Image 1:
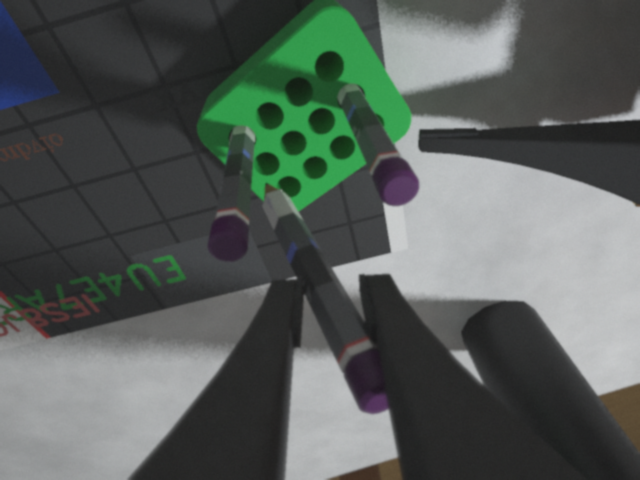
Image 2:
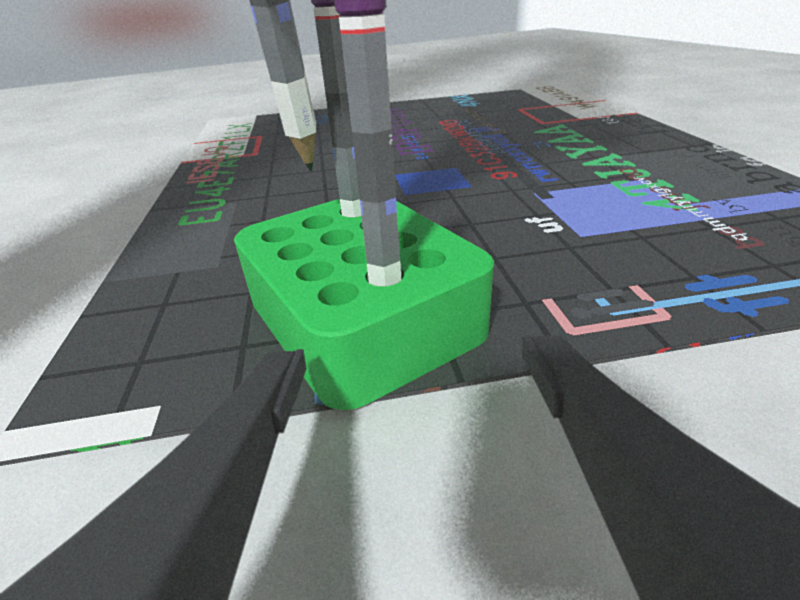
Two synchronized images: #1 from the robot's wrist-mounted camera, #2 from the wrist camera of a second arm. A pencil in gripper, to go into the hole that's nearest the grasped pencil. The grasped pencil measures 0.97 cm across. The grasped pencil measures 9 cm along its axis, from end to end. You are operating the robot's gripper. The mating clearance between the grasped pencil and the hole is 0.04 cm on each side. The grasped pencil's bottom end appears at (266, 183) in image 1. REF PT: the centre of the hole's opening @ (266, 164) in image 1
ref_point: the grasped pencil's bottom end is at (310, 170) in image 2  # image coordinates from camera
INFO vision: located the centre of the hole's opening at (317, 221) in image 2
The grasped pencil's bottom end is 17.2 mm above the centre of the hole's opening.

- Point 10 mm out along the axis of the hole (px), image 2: (312, 192)
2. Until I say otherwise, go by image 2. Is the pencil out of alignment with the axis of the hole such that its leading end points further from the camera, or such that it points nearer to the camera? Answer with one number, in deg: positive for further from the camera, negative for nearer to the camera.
14
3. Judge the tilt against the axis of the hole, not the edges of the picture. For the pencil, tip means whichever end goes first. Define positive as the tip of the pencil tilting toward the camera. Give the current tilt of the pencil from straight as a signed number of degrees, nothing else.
-14
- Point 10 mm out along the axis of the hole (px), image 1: (266, 176)
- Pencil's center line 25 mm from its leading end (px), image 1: (285, 219)
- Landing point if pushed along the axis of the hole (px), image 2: (319, 221)
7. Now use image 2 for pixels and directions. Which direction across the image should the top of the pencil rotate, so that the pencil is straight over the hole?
Right
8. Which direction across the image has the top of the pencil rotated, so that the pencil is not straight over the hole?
Left
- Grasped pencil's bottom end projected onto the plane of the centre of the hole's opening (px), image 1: (266, 162)
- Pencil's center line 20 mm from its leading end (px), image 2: (295, 106)
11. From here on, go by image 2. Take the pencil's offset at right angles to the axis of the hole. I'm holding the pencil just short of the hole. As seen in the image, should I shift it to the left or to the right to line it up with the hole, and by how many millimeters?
To the left, 0.6 mm
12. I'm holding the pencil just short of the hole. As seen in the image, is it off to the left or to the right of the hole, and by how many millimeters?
To the right, 0.6 mm
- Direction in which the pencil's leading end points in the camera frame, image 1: [-0.35, -0.56, 0.75]
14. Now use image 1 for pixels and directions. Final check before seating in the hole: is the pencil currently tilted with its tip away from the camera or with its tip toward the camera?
It is tilted with its tip 2° away from the camera.
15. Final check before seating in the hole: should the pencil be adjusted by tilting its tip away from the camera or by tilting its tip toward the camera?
It should be adjusted by tilting its tip 2° toward the camera.
